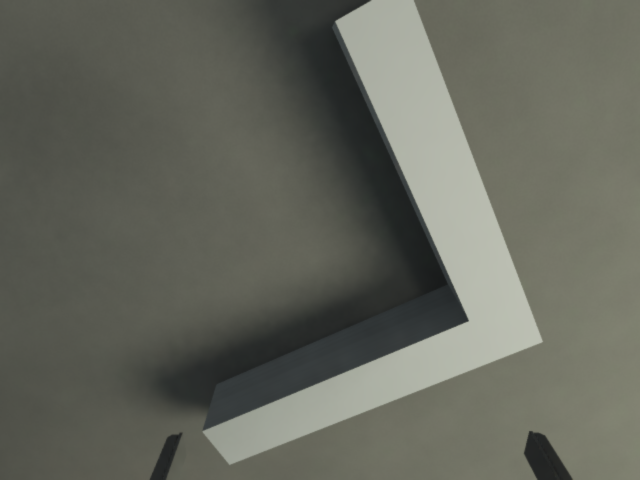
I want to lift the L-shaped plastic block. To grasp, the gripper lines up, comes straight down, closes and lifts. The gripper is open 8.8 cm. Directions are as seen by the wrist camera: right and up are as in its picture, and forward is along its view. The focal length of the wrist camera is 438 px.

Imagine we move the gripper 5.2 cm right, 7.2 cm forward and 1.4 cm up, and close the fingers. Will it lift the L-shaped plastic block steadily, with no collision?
Yes.

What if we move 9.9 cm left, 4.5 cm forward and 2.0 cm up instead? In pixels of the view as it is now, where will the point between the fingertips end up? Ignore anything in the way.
[71, 328]

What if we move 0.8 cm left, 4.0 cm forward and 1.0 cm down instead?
[322, 417]

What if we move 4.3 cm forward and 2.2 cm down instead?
[346, 450]

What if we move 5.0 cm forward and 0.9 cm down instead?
[344, 403]

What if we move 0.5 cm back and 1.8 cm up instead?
[357, 379]

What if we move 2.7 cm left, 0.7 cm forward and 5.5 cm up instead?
[256, 229]
